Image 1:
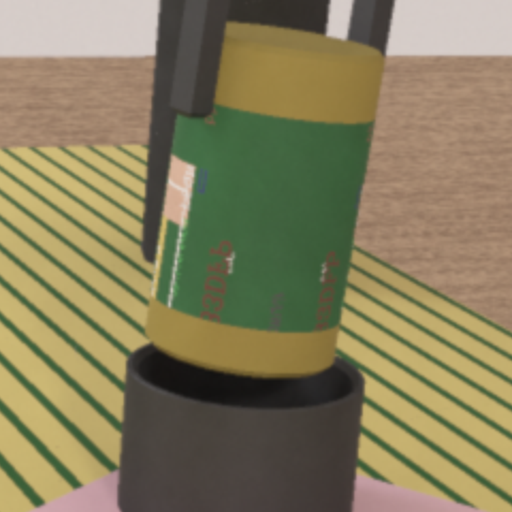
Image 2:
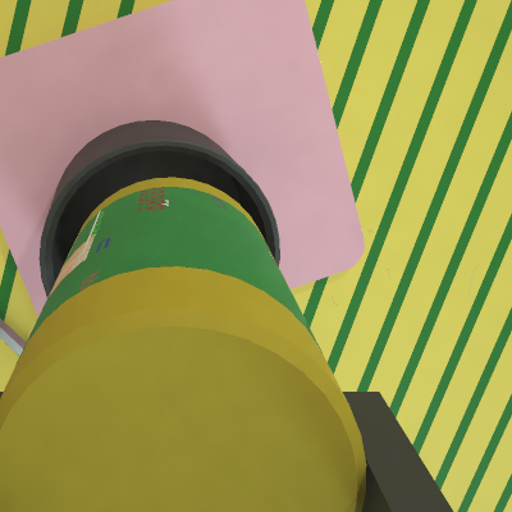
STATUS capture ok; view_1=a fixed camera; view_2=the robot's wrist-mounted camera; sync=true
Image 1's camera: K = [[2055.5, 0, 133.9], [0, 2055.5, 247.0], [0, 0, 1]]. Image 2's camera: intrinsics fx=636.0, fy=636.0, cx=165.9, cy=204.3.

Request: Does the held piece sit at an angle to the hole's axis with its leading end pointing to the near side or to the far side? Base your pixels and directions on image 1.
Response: Near side
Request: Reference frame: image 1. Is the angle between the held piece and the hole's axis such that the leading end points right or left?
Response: Left
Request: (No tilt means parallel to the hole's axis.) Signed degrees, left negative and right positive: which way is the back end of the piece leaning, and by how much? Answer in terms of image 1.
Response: +4°
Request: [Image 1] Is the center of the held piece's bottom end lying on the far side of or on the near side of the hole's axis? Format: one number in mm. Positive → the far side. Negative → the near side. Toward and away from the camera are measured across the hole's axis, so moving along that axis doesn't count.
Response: 0.3
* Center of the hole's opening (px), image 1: (245, 369)
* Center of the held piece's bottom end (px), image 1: (238, 350)
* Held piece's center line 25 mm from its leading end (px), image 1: (250, 274)
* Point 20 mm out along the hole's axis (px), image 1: (250, 309)
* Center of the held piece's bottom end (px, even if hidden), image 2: (169, 273)
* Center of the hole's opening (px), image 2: (161, 259)
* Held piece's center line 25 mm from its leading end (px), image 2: (170, 304)
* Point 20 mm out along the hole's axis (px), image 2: (167, 283)
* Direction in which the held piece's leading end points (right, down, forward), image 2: [0.00, -0.24, 0.97]
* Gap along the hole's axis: 6.2 mm
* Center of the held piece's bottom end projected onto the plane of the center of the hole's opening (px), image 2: (167, 266)
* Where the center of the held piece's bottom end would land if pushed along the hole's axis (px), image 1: (236, 368)
